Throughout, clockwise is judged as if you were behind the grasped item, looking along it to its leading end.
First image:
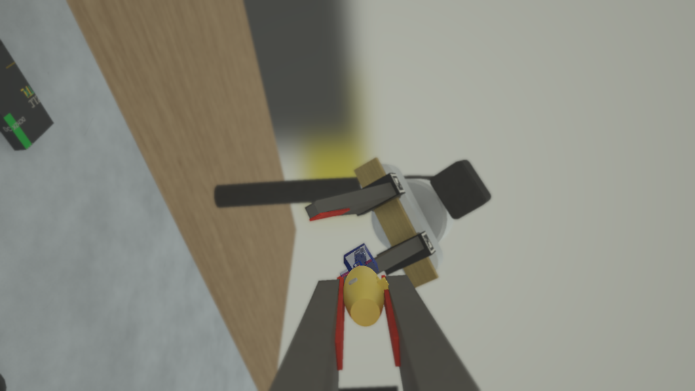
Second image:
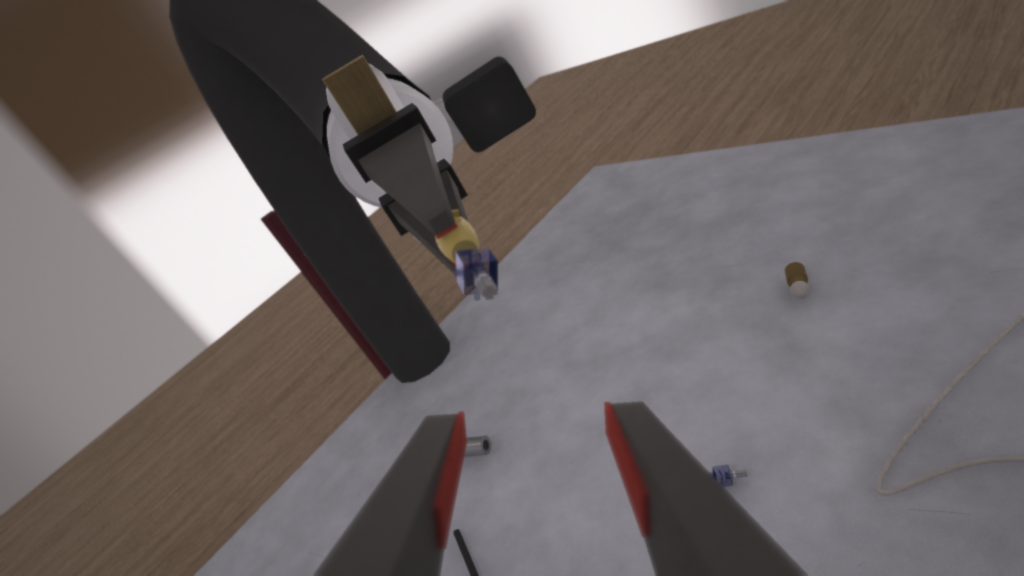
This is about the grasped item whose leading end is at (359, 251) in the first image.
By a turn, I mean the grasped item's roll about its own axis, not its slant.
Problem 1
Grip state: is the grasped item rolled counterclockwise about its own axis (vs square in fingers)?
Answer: Yes
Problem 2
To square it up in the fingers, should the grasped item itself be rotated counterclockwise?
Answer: No
